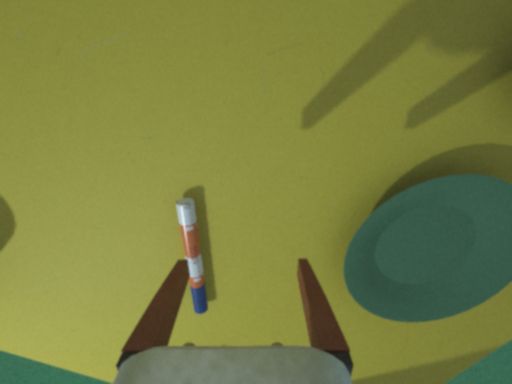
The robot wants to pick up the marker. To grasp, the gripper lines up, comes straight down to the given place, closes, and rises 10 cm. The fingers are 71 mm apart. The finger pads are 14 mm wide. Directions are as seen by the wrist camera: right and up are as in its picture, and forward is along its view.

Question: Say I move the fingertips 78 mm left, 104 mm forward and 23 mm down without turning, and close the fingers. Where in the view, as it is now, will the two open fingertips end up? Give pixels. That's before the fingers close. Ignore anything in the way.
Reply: [141, 259] and [207, 258]

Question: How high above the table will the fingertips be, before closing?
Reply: 4 mm

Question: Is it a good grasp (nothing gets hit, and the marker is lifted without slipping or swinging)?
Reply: Yes.
